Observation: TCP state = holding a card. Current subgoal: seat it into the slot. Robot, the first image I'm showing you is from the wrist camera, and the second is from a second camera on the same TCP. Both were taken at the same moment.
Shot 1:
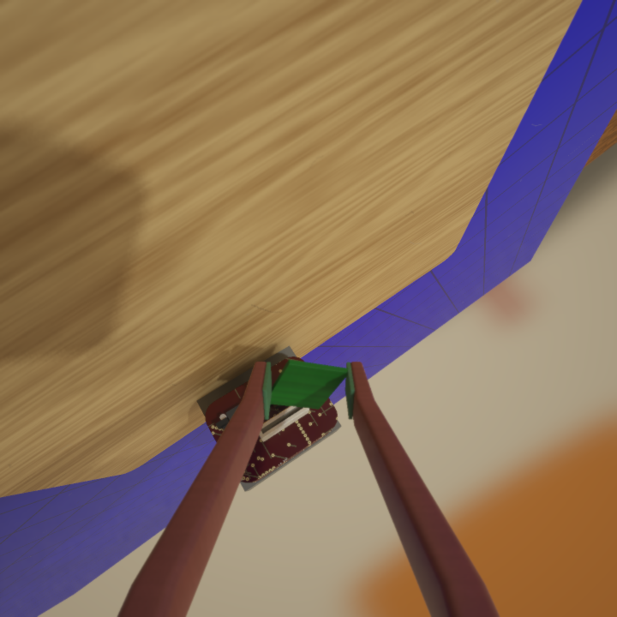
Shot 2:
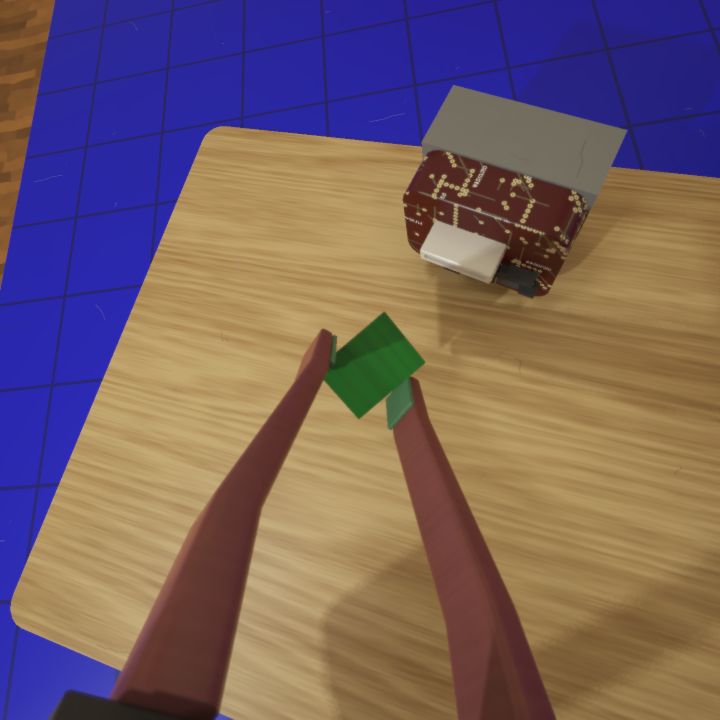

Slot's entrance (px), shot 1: [282, 418]
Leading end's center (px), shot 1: [292, 404]
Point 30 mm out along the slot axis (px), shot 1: [282, 408]
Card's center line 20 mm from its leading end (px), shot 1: [308, 381]
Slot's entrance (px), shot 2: [454, 267]
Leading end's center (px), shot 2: [405, 337]
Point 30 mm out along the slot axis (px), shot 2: [419, 336]
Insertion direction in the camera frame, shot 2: [0.46, -0.87, 0.19]
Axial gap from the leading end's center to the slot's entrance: 32.5 mm
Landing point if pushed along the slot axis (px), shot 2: [444, 261]
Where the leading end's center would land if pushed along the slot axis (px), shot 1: [291, 415]

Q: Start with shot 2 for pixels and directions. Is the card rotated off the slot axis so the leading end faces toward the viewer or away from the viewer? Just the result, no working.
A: Toward

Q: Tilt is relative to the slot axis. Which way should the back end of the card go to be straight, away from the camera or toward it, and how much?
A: Toward the camera, 9 degrees.

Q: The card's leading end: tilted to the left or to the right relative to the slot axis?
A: Right

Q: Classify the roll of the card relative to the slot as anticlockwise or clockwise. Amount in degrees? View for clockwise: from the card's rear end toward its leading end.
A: 33 deg clockwise

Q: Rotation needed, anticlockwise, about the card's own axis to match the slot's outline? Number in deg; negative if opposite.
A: 33

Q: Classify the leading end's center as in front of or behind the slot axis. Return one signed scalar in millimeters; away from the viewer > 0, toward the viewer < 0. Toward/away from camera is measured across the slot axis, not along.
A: -0.4

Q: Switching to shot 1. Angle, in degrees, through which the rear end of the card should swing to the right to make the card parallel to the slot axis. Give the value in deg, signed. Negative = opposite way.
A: -18

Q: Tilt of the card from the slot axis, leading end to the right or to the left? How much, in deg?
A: 18 deg left

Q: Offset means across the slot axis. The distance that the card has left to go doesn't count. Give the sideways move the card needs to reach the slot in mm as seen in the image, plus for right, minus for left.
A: -4.2 mm
